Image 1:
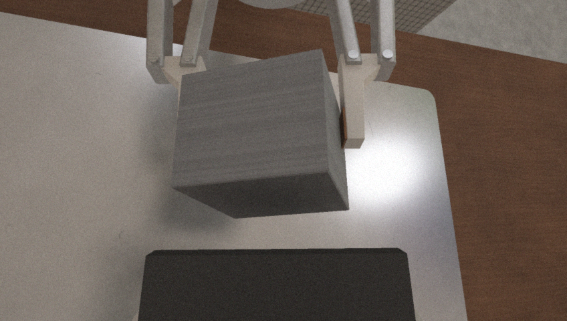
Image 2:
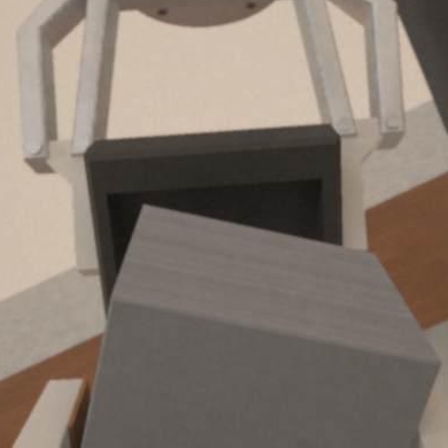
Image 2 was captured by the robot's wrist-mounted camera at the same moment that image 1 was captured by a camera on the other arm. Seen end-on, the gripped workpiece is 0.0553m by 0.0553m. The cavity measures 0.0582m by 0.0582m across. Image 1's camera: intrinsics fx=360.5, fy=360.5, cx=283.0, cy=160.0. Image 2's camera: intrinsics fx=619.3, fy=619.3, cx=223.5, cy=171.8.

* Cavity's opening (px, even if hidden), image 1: [277, 262]
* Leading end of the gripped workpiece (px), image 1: [271, 200]
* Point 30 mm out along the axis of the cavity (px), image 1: [277, 184]
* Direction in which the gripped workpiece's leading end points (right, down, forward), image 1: [0.01, 0.93, -0.36]
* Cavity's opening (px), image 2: [221, 284]
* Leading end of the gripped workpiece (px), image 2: [233, 331]
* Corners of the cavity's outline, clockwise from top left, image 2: [106, 193], [322, 178], [327, 368], [130, 381]
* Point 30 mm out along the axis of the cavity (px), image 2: [222, 341]
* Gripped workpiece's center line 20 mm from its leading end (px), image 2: [235, 380]
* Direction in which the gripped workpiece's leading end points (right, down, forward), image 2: [-0.01, -0.27, 0.96]
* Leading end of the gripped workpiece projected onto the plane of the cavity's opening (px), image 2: [231, 288]
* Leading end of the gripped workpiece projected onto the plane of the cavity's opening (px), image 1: [270, 262]
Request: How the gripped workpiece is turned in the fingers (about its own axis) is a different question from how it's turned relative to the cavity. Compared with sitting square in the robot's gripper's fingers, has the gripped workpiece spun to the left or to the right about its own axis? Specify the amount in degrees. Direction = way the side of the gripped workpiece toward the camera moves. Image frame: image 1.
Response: 16° left
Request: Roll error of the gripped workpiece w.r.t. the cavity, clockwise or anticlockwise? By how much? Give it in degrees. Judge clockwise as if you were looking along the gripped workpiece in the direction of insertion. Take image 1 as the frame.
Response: 17° clockwise
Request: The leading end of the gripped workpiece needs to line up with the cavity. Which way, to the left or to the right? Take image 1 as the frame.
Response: Right
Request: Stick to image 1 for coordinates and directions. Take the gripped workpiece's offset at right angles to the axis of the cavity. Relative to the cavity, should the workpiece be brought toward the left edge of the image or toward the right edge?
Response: It should be brought toward the right edge.
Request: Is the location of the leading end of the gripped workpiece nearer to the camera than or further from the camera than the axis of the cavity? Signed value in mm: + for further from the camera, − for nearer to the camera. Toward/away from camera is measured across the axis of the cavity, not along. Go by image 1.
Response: 1.3
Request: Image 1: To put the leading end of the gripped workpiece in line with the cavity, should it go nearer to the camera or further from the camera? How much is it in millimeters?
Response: 1.3 mm nearer
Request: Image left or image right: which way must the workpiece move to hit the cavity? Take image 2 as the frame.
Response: Image left
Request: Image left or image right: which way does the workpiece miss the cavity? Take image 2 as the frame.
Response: Image right
